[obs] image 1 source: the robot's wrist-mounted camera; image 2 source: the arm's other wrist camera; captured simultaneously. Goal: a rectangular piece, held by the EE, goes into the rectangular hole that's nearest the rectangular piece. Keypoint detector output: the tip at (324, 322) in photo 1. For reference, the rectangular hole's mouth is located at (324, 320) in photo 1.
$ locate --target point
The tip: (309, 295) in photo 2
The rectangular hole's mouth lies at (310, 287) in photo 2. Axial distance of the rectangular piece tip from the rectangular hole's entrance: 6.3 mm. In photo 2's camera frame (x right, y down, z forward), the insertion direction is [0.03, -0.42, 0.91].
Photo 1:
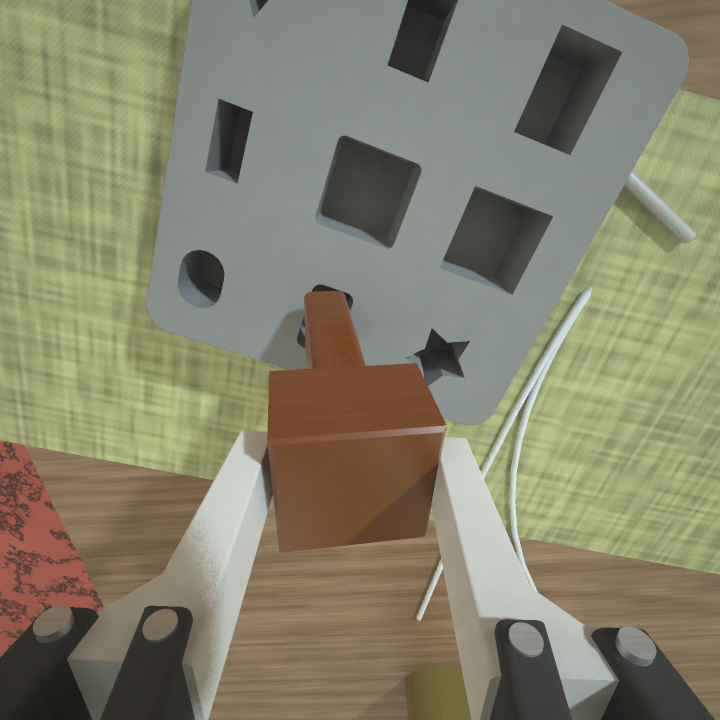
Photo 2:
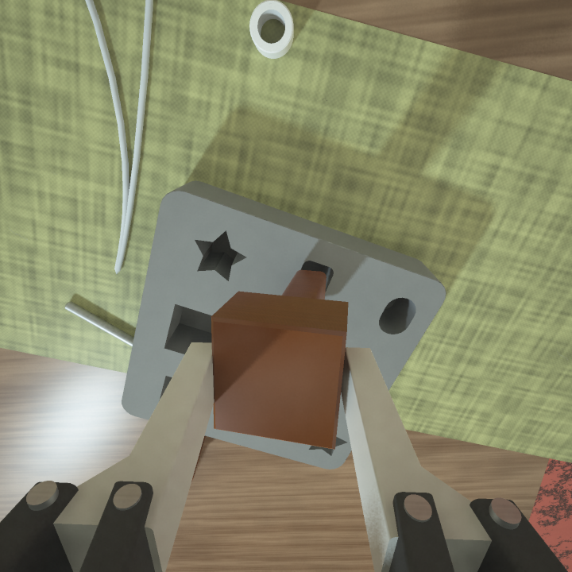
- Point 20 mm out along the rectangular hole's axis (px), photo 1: (320, 339)
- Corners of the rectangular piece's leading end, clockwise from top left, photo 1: (306, 293), (342, 292), (341, 348), (308, 350)
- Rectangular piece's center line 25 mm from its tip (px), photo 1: (330, 354)
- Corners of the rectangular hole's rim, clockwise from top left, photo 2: (305, 258), (335, 269), (315, 314), (286, 304)
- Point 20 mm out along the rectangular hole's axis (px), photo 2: (312, 304)
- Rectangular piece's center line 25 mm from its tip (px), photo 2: (303, 311)
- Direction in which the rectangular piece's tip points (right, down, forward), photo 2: [0.19, -0.28, 0.94]
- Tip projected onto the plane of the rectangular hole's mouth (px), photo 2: (309, 290)
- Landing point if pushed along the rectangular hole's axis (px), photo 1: (325, 316)

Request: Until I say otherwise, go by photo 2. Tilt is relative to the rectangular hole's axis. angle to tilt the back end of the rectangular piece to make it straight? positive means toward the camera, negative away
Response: -9°

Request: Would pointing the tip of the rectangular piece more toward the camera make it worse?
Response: No

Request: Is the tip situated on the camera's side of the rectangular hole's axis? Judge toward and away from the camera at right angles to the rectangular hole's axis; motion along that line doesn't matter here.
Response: No

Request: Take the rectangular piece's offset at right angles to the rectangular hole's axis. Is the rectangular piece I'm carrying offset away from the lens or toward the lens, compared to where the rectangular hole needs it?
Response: It's offset away from the lens.

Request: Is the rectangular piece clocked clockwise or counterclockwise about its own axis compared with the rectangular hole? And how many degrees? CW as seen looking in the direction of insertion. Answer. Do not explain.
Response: 18° counterclockwise

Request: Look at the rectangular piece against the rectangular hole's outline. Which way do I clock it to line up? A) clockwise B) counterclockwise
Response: A
